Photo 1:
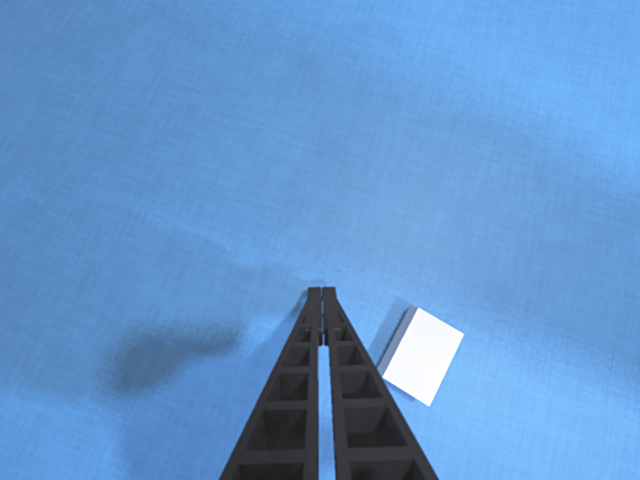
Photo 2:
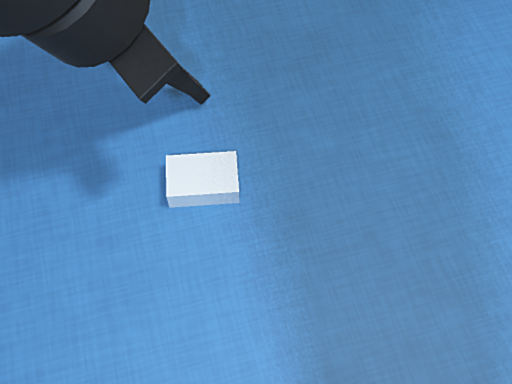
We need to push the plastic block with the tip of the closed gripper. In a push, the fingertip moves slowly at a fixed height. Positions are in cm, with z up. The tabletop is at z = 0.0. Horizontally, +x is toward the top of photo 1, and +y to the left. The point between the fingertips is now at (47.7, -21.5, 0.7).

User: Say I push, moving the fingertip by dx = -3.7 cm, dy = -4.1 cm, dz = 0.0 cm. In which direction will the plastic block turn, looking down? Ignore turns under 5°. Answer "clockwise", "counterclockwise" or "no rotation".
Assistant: counterclockwise

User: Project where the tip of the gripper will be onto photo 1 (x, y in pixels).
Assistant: (396, 362)

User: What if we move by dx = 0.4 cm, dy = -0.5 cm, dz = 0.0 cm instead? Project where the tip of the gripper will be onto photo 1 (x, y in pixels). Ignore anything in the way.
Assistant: (329, 286)
